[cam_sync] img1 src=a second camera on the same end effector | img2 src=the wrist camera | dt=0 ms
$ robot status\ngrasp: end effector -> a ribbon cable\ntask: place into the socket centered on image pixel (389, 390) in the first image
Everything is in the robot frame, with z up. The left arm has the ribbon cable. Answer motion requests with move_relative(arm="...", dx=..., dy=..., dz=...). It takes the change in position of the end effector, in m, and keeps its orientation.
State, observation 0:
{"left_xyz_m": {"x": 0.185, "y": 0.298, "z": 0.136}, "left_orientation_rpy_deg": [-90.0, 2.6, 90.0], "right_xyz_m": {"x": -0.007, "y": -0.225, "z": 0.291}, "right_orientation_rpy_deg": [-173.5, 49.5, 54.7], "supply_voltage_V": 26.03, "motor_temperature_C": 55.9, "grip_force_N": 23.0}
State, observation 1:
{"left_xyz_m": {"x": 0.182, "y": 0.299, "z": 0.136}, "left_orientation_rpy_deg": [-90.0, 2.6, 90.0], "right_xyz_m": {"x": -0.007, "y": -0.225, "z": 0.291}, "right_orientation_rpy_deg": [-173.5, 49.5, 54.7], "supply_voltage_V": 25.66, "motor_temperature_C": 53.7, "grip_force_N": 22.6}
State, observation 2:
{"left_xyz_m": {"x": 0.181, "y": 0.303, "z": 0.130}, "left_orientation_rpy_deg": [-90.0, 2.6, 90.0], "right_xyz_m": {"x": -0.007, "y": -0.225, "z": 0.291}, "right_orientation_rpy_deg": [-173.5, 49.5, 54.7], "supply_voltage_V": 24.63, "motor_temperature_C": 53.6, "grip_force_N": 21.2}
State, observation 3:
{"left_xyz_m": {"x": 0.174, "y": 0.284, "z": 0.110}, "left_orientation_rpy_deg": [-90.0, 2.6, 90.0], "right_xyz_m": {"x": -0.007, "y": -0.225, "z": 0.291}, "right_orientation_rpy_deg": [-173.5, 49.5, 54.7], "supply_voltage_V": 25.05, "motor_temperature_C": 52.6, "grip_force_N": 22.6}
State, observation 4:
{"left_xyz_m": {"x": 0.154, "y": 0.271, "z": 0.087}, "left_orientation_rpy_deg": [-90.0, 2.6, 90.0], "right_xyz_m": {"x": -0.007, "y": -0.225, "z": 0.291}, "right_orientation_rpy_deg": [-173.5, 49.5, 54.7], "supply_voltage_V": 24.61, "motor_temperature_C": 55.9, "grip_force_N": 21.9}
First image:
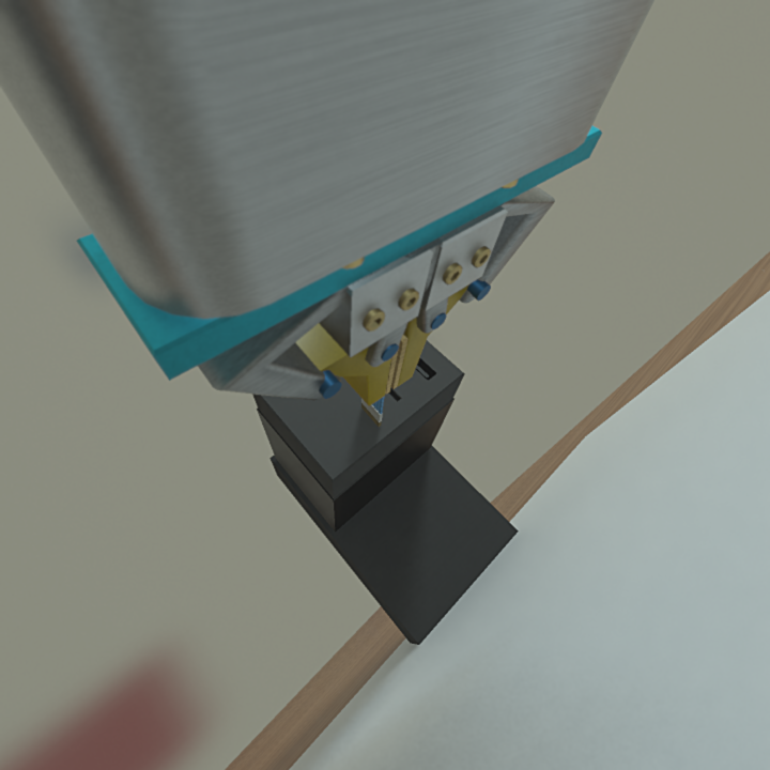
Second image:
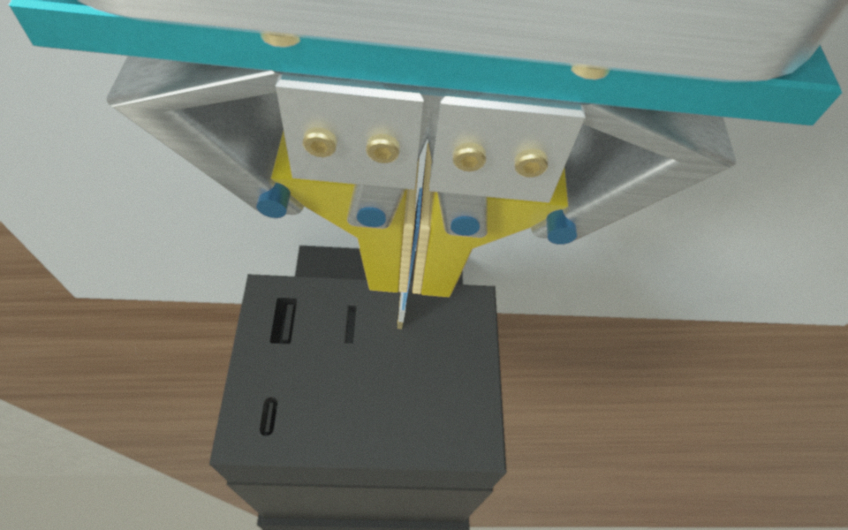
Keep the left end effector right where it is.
move_relative(arm="left", dx=0.000, dy=0.000, dz=0.000)
